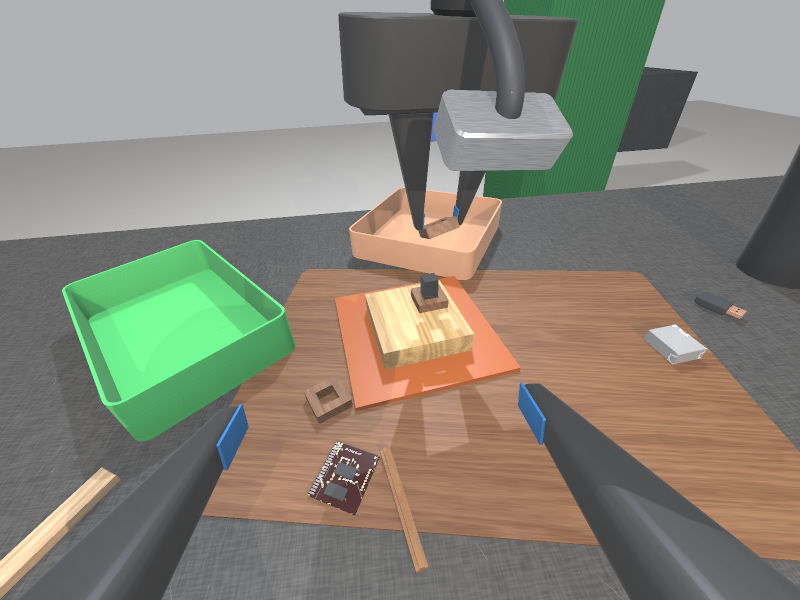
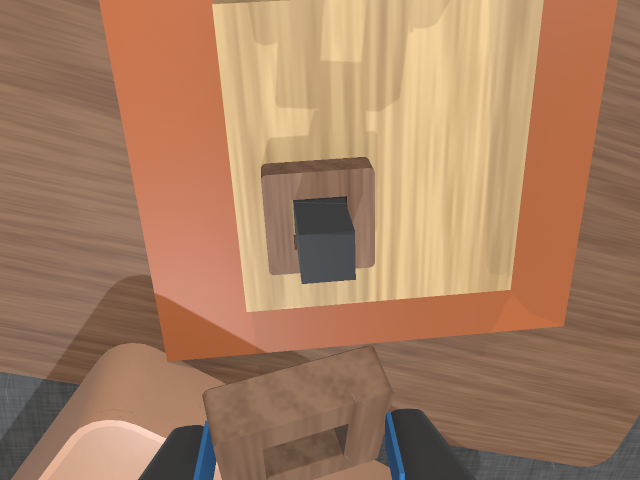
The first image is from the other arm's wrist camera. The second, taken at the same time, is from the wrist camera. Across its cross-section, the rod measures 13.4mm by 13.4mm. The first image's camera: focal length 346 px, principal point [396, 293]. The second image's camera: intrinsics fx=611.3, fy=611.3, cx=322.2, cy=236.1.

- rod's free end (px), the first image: [429, 277]
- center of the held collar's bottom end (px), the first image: [439, 232]
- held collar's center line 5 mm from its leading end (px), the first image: [437, 227]
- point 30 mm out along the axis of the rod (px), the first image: [429, 250]
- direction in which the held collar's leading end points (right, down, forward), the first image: [0.34, 0.90, 0.26]
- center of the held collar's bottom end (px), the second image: [291, 405]
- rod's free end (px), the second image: [327, 258]
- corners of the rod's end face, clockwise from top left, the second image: [298, 235], [355, 230], [355, 279], [301, 284]
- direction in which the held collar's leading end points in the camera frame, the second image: [-0.31, -0.73, 0.61]
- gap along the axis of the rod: 4.2 cm
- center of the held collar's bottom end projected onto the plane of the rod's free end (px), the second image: [282, 286]
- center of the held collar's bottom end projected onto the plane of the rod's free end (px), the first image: [438, 271]

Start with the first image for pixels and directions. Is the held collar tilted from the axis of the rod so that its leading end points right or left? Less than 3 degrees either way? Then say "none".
right

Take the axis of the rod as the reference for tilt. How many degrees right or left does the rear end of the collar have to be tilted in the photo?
20° right.

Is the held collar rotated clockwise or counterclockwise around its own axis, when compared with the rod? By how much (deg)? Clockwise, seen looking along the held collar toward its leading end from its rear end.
counterclockwise, 1 degree

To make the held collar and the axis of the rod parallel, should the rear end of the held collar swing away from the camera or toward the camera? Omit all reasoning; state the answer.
toward

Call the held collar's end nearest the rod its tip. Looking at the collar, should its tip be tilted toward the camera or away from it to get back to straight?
away

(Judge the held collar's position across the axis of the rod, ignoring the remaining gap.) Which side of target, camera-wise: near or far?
Far.

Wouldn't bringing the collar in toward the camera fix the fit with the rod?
Yes

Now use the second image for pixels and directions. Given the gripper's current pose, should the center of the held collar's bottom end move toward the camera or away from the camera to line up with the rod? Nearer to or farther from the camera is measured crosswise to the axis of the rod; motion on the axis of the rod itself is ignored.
toward

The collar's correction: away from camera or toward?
Toward the camera.
